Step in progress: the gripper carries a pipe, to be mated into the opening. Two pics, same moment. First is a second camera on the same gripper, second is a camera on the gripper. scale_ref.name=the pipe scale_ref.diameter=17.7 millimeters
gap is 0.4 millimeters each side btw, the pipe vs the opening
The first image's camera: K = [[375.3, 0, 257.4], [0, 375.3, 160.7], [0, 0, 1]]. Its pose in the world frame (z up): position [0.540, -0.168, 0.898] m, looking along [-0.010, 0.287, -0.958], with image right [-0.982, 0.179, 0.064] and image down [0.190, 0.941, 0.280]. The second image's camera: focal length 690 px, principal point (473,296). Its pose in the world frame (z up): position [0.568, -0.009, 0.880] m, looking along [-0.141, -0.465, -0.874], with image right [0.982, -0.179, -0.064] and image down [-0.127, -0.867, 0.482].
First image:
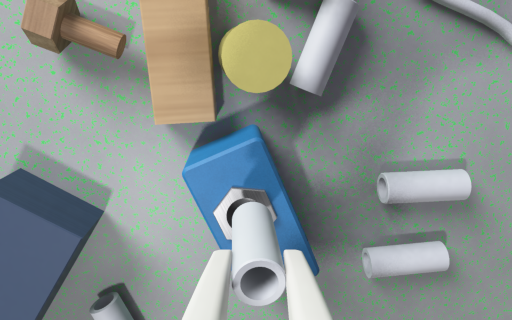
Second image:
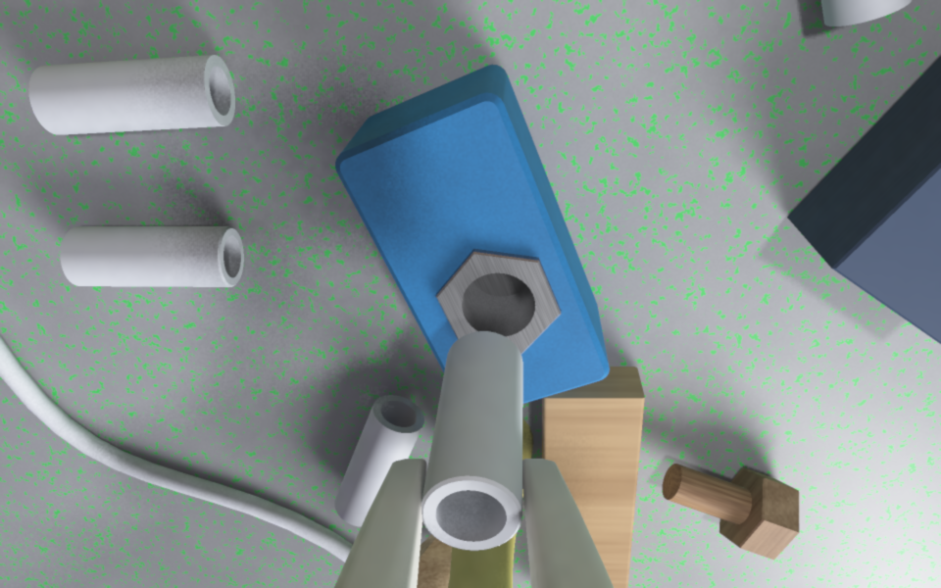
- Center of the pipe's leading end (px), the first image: (252,220)
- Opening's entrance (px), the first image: (245,215)
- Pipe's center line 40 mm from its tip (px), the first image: (258,272)
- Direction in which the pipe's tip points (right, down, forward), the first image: [-0.06, -0.28, 0.96]
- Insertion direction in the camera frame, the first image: [-0.06, -0.28, 0.96]
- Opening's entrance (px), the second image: (498,305)
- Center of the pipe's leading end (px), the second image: (484,363)
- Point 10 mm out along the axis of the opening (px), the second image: (497,326)
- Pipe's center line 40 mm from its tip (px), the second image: (473,489)
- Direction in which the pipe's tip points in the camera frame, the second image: [0.06, -0.48, 0.87]
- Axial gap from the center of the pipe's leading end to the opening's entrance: 17.4 mm
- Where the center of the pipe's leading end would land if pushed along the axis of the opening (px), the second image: (487,324)
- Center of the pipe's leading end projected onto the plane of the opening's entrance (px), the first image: (250,205)
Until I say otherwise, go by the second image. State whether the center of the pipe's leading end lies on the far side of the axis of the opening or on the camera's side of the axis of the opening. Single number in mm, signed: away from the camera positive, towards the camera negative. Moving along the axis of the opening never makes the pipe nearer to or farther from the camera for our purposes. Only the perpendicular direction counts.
5.7
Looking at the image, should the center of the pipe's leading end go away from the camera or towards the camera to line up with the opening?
Towards
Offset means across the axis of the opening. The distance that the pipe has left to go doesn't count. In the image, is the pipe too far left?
Yes
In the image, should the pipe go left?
No
